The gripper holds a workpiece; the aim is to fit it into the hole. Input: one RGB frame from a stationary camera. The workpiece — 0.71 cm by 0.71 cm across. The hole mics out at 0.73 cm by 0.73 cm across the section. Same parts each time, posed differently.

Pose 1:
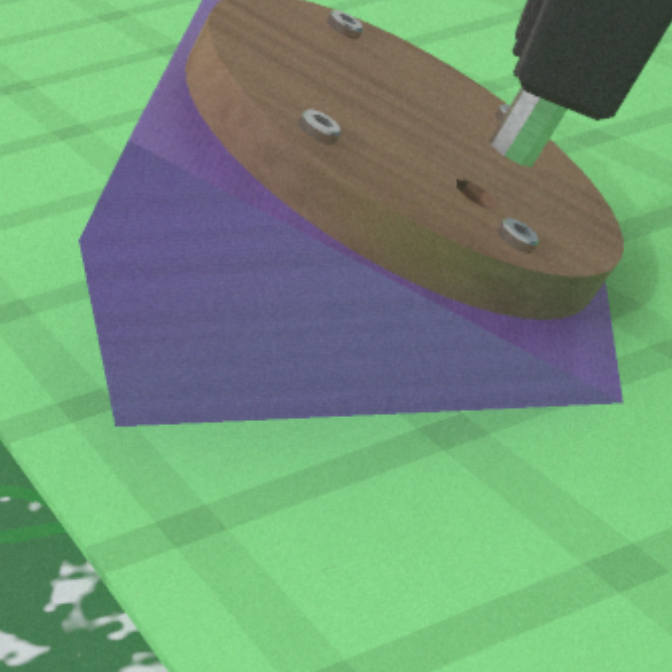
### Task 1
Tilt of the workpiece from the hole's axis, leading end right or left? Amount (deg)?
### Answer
1° right
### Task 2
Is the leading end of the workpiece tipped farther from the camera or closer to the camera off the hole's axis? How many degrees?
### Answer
5° closer
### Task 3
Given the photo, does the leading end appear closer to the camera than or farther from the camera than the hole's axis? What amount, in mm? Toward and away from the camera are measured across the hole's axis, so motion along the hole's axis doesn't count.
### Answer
4.3 mm farther
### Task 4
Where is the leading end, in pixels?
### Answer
(510, 153)

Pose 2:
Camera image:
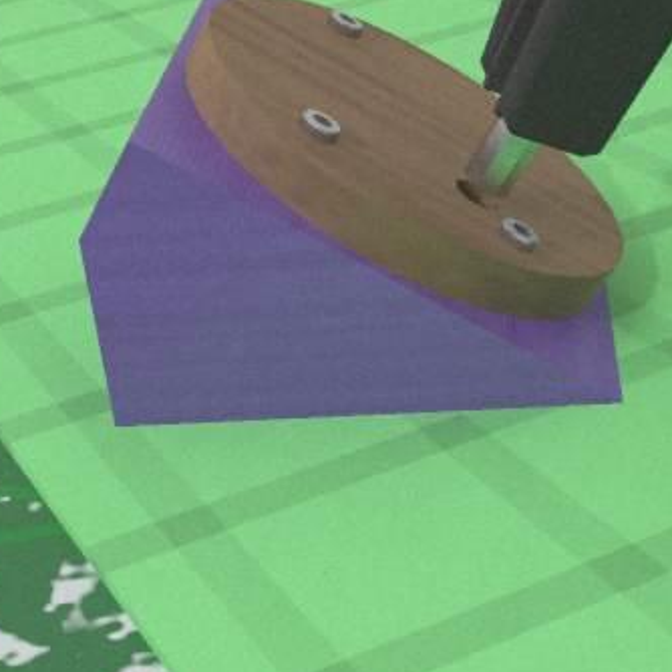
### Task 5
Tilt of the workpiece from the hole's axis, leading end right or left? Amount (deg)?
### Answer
0°
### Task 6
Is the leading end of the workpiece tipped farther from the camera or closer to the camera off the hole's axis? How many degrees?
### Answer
0°
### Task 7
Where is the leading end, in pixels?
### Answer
(485, 182)

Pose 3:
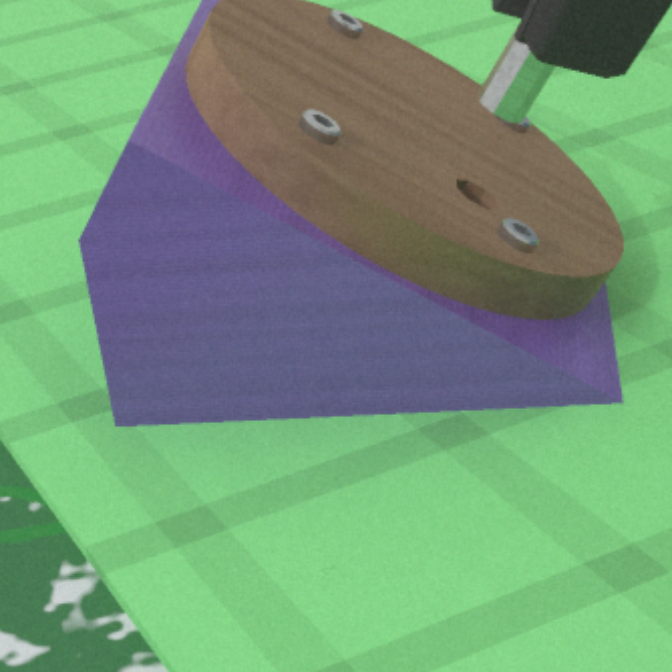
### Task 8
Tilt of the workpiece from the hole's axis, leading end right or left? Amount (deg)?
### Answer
1° right
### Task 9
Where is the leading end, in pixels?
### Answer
(499, 108)

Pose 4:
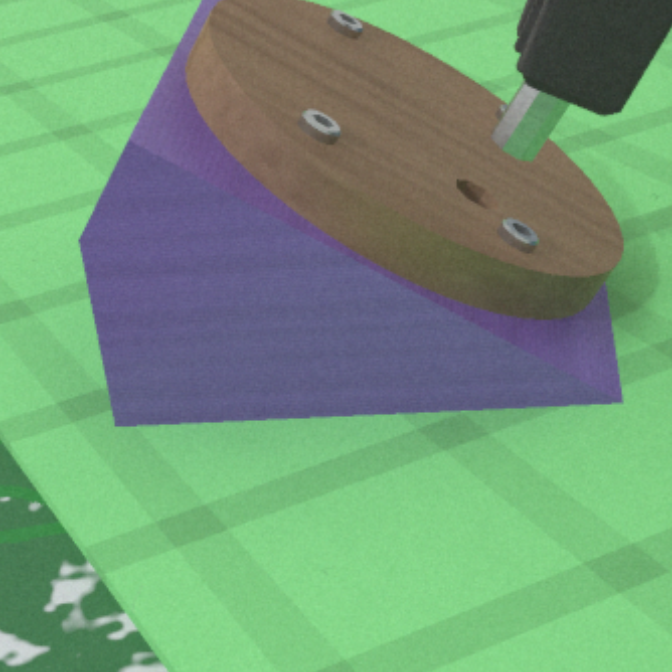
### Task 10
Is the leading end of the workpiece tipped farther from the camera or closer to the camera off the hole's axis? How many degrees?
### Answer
1° farther
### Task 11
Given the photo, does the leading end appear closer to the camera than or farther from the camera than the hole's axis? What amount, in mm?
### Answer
1.4 mm closer
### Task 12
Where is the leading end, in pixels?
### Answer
(511, 146)
